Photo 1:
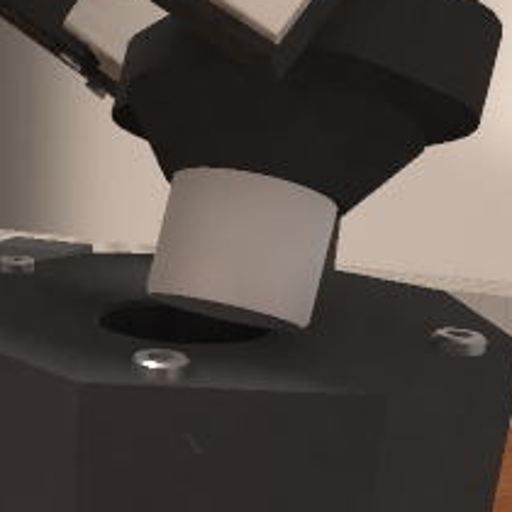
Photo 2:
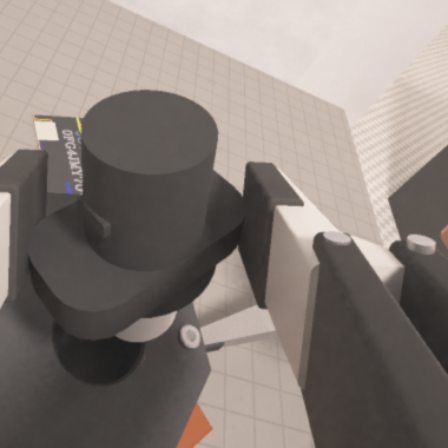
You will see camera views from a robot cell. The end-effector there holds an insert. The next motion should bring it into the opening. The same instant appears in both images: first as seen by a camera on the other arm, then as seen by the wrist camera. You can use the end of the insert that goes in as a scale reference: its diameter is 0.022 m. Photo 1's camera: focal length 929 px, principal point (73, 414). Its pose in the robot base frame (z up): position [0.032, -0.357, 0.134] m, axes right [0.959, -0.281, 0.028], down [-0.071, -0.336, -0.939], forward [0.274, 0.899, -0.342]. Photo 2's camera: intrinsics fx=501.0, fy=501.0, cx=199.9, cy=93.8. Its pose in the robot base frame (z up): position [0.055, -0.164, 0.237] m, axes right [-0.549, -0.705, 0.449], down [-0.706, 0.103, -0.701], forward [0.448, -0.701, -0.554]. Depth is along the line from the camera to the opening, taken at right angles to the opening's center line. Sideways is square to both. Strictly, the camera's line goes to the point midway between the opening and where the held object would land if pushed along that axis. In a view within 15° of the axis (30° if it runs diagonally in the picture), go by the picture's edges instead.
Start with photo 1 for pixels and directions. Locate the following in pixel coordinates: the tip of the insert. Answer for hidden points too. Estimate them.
(224, 312)

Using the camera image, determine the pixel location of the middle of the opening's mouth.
(183, 319)

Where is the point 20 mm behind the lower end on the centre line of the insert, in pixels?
(261, 165)

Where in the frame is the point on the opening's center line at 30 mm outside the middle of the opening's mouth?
(199, 103)

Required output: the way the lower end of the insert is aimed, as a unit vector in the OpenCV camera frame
[-0.23, 0.97, 0.04]

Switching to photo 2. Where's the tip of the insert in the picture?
(138, 307)

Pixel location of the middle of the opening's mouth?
(100, 333)

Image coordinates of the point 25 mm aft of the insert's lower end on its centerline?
(142, 250)

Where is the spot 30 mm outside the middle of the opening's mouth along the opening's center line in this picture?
(141, 279)

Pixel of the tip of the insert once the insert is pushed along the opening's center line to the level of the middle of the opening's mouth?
(133, 313)

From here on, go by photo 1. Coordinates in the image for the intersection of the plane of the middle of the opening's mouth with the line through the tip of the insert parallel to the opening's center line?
(222, 340)

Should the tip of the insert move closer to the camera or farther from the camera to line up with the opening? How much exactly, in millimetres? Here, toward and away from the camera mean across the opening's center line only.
11 mm farther

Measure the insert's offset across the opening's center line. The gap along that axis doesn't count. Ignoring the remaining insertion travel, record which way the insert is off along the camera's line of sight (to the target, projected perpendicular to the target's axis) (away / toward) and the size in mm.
Toward, 11 mm

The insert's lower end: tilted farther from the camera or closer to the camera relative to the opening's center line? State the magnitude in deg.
19° closer

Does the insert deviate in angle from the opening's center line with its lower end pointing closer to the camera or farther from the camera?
closer

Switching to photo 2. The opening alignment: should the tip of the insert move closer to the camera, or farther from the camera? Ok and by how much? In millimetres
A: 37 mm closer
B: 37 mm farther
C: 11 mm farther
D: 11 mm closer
D
